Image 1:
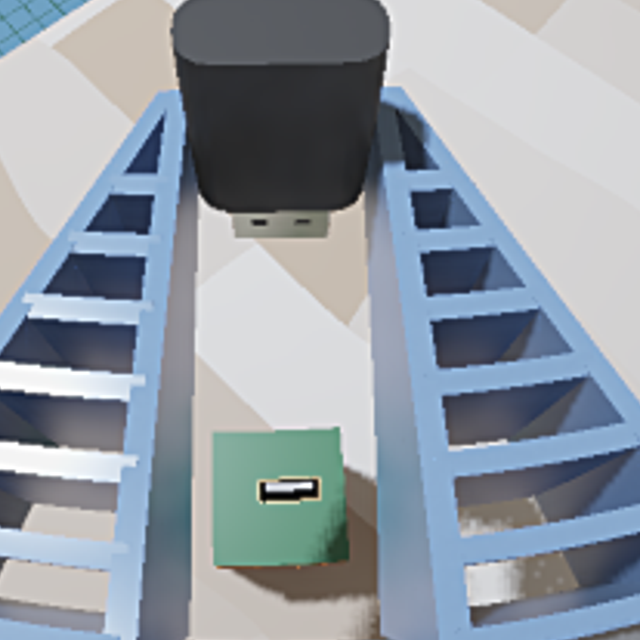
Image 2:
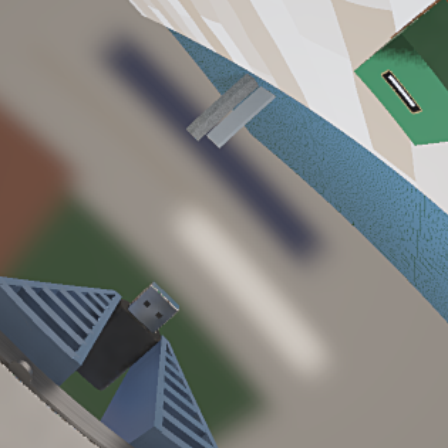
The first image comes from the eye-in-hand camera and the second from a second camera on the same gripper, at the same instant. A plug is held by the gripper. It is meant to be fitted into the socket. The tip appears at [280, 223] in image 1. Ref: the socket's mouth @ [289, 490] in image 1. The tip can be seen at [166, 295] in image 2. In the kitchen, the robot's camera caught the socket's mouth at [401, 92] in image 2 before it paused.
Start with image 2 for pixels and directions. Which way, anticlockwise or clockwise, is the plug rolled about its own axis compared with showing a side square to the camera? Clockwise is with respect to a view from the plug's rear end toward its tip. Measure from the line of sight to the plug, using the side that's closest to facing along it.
Clockwise
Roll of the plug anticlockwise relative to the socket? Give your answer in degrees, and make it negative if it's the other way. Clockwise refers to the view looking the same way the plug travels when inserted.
-2
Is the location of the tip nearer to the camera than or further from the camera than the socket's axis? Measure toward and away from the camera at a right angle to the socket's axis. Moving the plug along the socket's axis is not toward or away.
Further
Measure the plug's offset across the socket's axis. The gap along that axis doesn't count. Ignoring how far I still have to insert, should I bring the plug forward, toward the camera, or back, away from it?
I should bring it forward.
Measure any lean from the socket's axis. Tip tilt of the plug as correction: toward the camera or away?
As correction, the tip should be tilted 2° toward the camera.
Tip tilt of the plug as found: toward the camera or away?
As found, the tip is tilted 2° away from the camera.
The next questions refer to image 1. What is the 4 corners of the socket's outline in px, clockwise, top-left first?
[259, 480], [319, 477], [320, 499], [260, 501]
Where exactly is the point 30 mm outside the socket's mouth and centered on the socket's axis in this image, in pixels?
[291, 474]
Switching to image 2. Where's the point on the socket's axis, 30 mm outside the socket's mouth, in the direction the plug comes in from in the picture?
[317, 169]
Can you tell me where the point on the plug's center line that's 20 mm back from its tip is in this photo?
[125, 333]
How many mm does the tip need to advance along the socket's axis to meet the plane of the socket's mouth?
86 mm
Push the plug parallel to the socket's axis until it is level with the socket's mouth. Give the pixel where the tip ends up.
[366, 110]
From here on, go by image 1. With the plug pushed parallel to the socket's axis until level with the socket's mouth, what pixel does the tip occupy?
[281, 378]
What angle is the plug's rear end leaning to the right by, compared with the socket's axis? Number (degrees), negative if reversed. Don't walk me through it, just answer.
0
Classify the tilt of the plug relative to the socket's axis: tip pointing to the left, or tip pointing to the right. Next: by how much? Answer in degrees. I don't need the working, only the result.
0 deg
